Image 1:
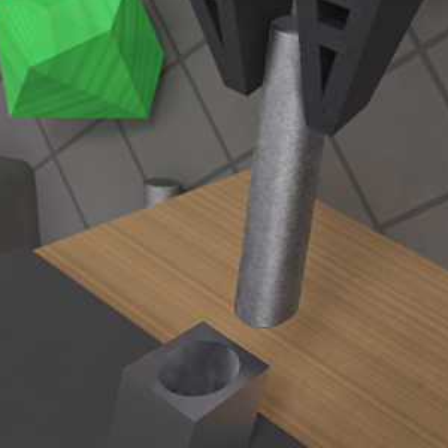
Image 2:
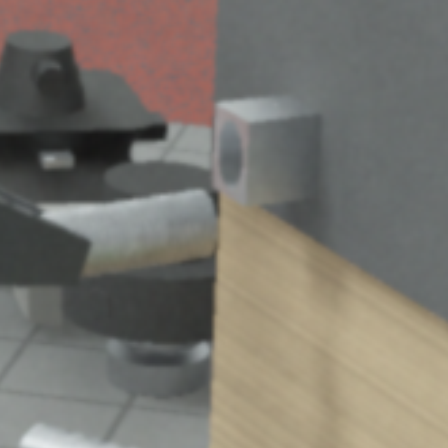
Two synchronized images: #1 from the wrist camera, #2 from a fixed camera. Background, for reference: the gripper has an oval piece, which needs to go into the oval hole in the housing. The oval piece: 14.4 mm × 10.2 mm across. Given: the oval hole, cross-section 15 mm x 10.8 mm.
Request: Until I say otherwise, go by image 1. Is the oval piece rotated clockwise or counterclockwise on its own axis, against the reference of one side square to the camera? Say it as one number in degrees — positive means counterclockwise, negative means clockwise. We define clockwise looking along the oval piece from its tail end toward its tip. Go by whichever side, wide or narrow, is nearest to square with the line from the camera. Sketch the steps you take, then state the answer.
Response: Across its tip, its midline runs from (241, 298) to (292, 315)
Square to the camera, that would run from (239, 302) to (294, 310)
So it's rolled about 19° clockwise
=> -19
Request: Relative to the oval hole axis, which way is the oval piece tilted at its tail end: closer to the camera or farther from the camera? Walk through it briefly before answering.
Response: If it were straight, the oval piece would be seen about 56° from end-on
It's seen about 59° from end-on
Its tail end leans 59 - 56 = 3° farther from the camera, so its tip points closer to the camera
=> farther
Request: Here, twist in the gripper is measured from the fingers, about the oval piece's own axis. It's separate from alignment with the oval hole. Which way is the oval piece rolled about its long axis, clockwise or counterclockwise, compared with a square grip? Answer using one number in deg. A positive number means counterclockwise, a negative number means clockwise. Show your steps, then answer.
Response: Across its tip, its midline runs from (241, 298) to (292, 315)
Square in the fingers, that would run from (244, 295) to (289, 317)
So it's rolled about 13° counterclockwise
=> 13
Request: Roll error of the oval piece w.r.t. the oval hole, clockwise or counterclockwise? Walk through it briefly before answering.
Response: Across its tip, its midline runs from (241, 298) to (292, 315)
Matched to the oval hole, that would run from (244, 295) to (289, 317)
So it's rolled about 13° counterclockwise
=> counterclockwise
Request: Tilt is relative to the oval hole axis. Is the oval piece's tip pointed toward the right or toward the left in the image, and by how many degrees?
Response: Toward the right, 6°
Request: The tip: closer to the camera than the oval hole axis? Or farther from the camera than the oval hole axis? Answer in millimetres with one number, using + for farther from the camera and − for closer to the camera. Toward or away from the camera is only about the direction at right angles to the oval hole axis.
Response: 12.6
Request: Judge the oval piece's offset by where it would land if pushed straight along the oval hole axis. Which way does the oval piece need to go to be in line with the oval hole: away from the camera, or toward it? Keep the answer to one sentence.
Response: It needs to go toward the camera.
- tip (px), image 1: (266, 306)
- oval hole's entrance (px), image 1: (199, 367)
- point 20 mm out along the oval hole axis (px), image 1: (227, 256)
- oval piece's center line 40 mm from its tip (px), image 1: (299, 77)
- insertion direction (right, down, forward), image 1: [-0.24, 0.92, 0.32]
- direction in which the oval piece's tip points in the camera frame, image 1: [-0.14, 0.95, 0.28]
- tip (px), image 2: (204, 223)
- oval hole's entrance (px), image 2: (230, 154)
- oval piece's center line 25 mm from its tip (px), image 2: (108, 238)
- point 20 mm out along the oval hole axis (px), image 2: (147, 164)
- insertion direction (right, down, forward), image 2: [0.85, -0.21, 0.49]
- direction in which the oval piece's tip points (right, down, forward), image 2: [0.78, -0.24, 0.58]
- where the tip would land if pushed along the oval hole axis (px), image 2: (225, 220)
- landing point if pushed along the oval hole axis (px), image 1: (259, 332)
